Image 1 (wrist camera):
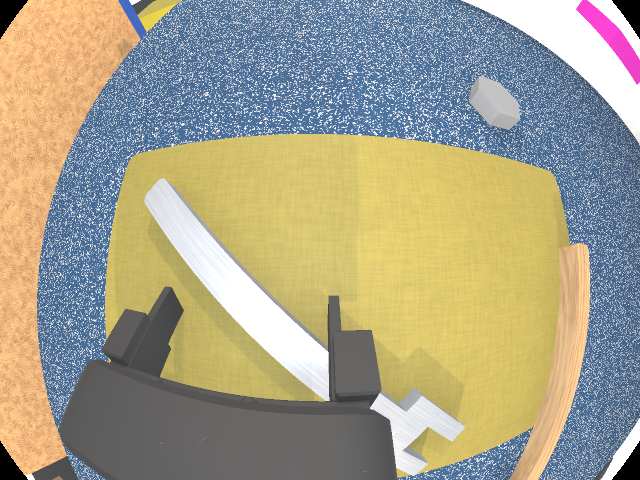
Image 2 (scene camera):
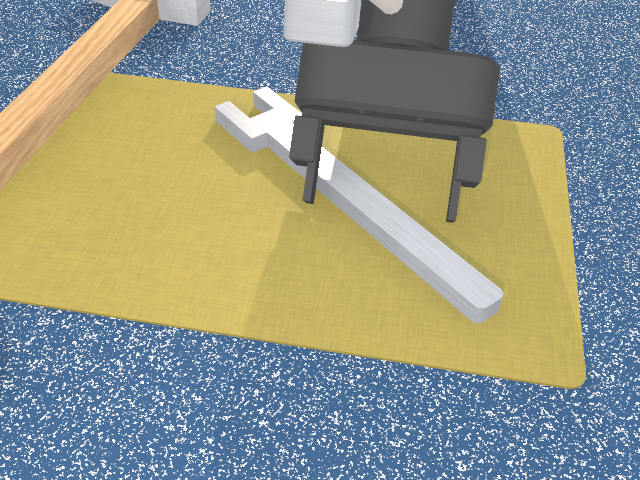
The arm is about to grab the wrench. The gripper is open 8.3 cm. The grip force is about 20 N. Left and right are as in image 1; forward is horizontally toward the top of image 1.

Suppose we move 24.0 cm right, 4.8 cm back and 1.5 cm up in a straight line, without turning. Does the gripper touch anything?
Yes
